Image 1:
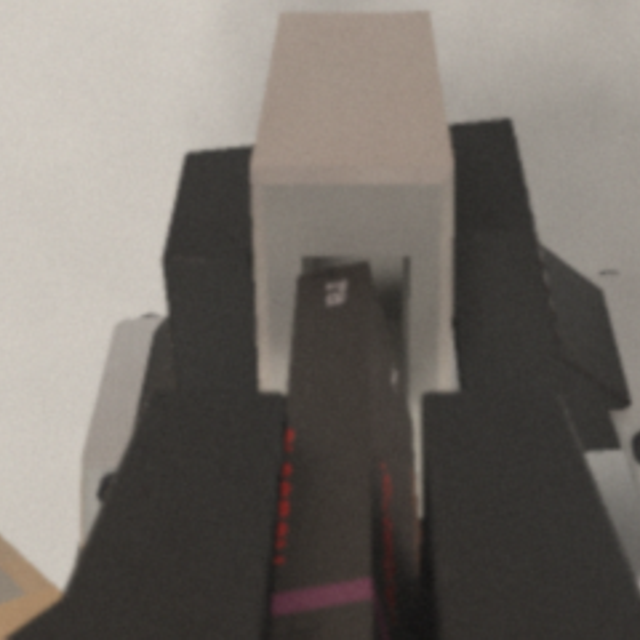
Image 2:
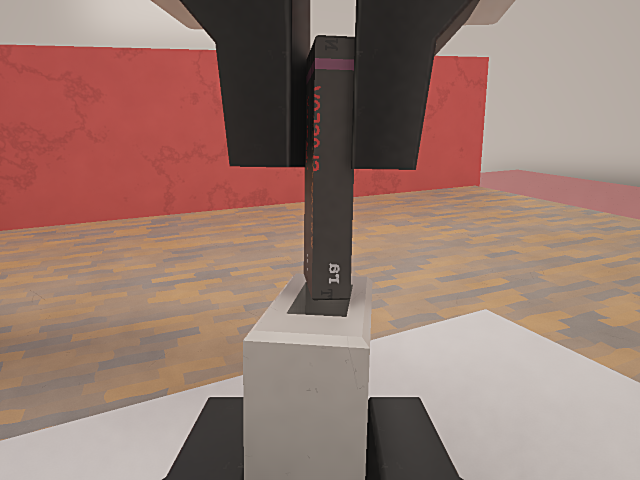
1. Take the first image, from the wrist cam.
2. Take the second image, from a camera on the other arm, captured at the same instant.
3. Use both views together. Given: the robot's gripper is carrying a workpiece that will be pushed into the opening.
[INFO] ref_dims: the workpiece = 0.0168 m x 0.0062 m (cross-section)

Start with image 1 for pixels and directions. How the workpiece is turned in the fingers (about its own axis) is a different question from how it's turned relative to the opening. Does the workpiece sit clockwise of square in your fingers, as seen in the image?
No
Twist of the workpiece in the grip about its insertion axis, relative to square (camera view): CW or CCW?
CCW
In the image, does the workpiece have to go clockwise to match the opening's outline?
Yes.
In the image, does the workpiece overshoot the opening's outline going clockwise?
No.
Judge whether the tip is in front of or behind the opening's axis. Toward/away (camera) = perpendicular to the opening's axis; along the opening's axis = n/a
In front
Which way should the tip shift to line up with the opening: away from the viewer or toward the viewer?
Away
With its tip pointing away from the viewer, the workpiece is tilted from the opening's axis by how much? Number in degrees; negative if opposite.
-1
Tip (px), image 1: (356, 347)
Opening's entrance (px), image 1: (356, 356)
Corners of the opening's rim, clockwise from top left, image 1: (301, 256), (410, 256), (409, 450), (306, 449)
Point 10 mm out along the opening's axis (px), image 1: (356, 430)
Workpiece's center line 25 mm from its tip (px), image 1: (354, 568)
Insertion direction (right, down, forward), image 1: [0.03, -0.32, 0.95]
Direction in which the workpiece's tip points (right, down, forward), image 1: [0.03, -0.33, 0.94]
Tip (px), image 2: (324, 286)
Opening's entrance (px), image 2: (323, 297)
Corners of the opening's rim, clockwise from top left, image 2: (305, 282), (353, 284), (346, 317), (286, 313)
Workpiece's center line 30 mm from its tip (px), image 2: (328, 110)
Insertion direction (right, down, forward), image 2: [-0.02, 0.99, 0.16]
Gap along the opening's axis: 1 mm
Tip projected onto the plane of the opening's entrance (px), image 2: (324, 294)
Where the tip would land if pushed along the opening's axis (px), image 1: (356, 338)
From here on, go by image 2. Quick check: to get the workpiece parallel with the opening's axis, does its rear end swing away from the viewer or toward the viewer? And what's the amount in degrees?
Away, 1 degree
